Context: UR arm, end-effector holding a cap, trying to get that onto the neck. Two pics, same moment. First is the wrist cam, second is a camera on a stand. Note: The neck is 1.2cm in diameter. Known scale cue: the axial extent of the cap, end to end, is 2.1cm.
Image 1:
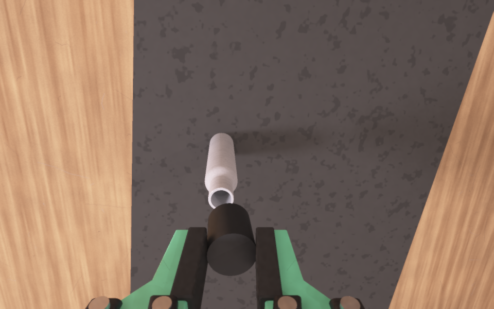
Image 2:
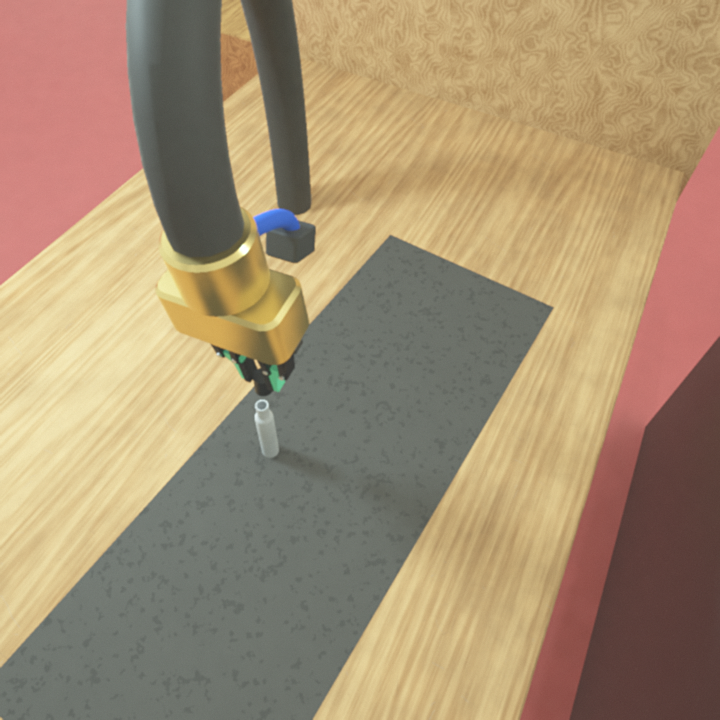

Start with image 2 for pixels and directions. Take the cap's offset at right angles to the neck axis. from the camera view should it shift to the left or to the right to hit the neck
to the left
